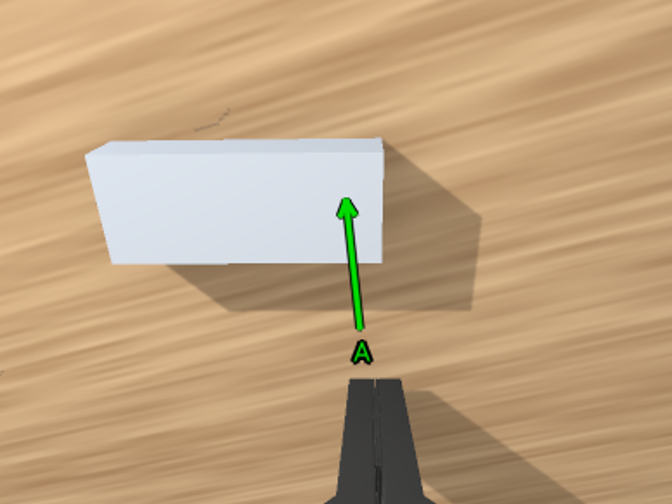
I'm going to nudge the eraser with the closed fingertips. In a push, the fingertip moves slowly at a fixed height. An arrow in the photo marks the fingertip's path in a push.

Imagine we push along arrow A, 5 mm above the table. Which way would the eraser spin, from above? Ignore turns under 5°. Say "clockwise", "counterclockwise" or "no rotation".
counterclockwise

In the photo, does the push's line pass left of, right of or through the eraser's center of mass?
Right of it

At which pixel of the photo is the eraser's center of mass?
(245, 201)

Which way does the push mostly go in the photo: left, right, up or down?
up
